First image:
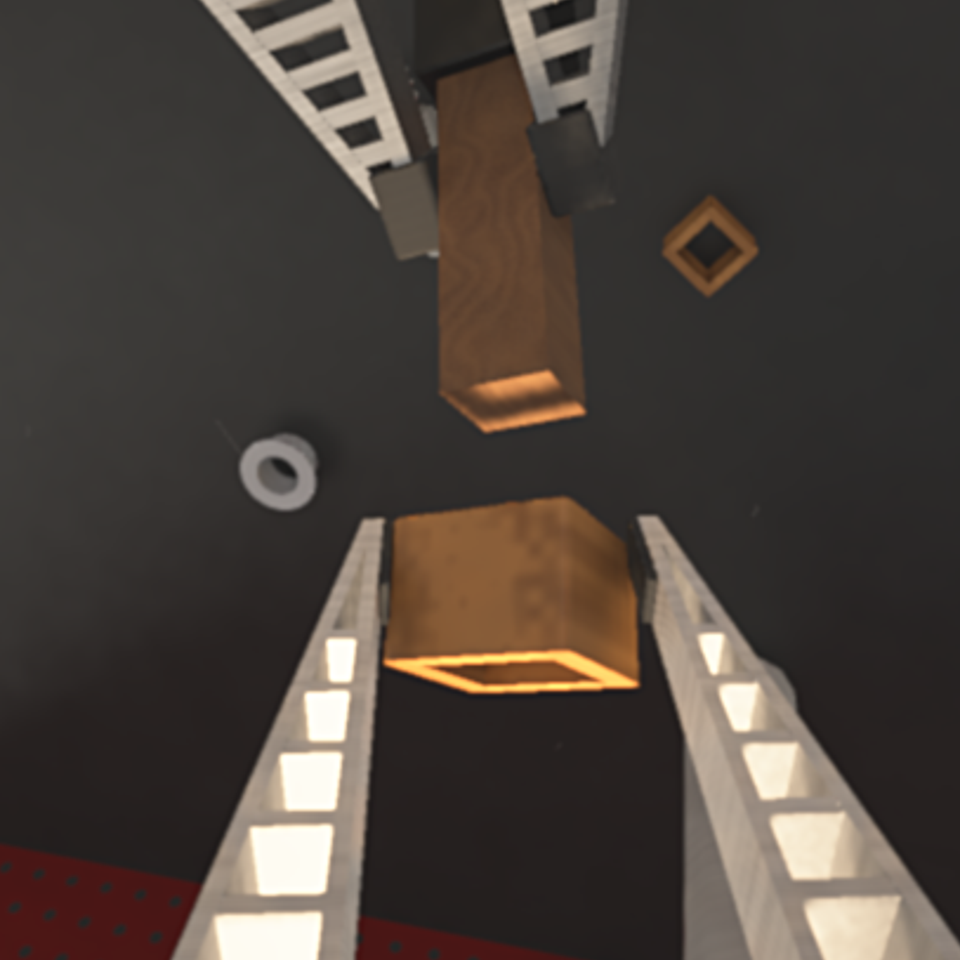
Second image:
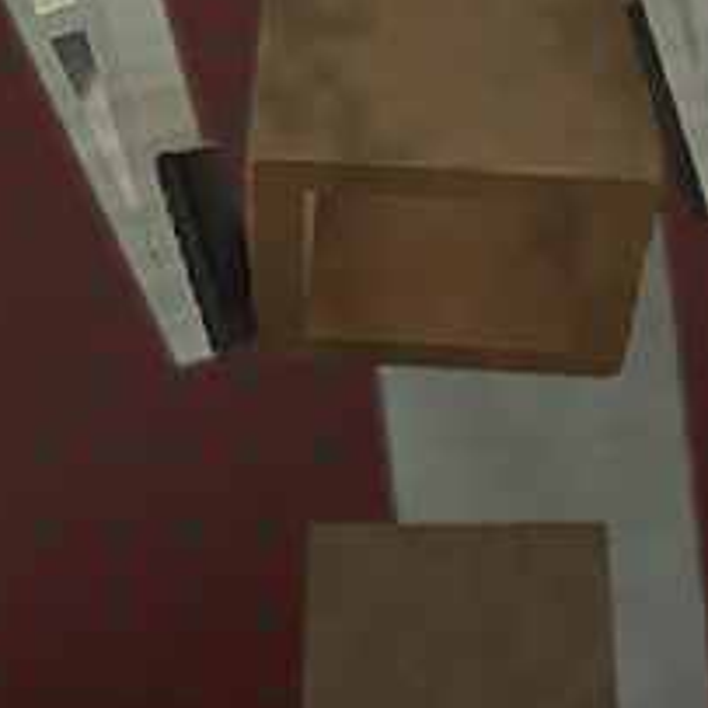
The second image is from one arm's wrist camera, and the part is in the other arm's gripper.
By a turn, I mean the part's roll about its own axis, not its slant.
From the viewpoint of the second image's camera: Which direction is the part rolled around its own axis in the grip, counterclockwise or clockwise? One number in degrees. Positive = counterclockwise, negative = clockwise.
-29
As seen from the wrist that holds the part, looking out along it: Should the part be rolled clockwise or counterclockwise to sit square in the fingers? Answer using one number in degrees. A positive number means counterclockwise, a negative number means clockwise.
-29
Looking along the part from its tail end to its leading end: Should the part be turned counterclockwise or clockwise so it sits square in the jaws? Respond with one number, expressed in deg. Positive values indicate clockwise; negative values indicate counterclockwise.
29
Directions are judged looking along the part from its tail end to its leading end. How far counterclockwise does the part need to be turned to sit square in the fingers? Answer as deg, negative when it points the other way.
-29
